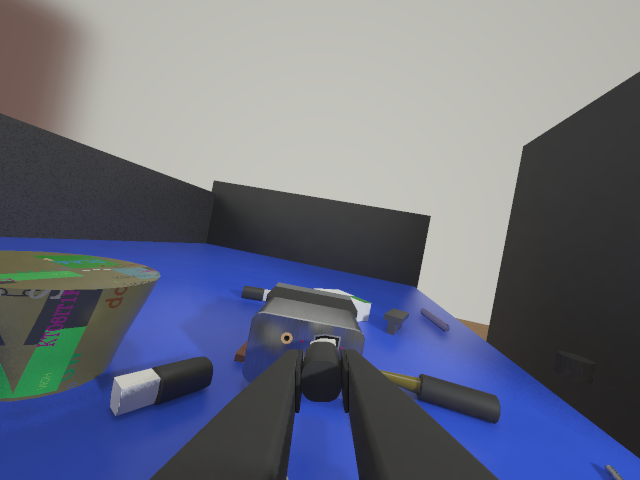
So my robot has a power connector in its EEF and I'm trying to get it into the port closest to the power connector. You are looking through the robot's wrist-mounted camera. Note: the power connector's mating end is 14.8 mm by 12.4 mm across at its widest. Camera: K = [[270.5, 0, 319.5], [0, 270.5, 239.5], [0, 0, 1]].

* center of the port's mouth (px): [325, 345]
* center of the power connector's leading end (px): [322, 349]
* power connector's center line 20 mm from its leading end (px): [322, 359]
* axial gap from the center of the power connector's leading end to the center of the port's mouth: 13 mm
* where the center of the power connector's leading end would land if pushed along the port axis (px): [322, 341]
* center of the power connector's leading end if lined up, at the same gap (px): [326, 354]
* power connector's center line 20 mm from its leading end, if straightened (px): [323, 364]
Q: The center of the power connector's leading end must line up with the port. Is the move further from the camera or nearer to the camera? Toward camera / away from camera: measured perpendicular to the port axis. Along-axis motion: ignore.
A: further
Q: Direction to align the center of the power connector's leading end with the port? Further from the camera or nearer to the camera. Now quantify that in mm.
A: 3 mm further
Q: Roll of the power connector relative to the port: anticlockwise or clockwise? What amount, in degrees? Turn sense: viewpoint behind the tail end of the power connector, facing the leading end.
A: 11° anticlockwise
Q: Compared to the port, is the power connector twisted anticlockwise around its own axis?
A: yes
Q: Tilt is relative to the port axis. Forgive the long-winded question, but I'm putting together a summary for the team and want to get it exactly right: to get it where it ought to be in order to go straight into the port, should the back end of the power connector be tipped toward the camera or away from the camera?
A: Away
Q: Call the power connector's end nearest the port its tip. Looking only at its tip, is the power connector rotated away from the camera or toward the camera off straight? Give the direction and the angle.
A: Away from the camera, 7°
